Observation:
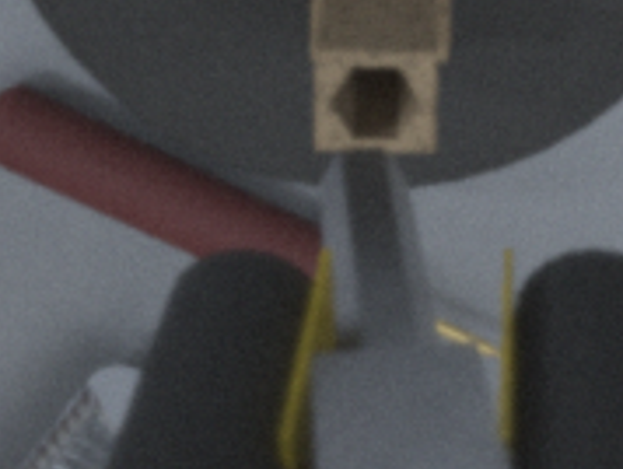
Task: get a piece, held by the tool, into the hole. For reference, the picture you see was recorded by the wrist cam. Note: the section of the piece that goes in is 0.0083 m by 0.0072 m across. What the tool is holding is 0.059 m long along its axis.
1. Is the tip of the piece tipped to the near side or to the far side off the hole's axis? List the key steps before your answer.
If it were straight, the piece would be seen about 27° from end-on
It's seen about 24° from end-on
Its rear end leans 27 - 24 = 3° to the near side, so its tip points to the far side
Final answer: far side
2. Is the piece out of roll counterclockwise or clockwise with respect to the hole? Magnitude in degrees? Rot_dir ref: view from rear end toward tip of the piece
counterclockwise, 3 deg
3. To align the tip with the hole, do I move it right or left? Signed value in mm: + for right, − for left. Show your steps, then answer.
Tip at (363, 182), hole at (375, 103)
Gap along the axis ≈ 17.6 mm
Pushed straight in, it lands at (368, 105)
Its miss has a component of 6.8 px left
Scale that way ≈ 9.63 px/mm
Offset = 6.8 / 9.63 = 0.7 mm
Final answer: 0.7
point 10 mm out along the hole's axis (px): (373, 145)
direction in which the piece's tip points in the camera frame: [-0.16, -0.31, 0.94]
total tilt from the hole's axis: 6 deg
